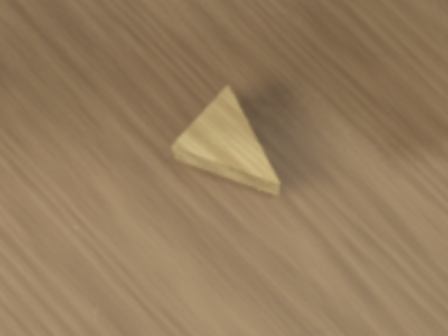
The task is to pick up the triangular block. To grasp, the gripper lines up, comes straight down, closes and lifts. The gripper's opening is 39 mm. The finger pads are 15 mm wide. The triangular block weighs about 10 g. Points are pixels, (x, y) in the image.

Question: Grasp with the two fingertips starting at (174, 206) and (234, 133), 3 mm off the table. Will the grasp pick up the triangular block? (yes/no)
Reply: no
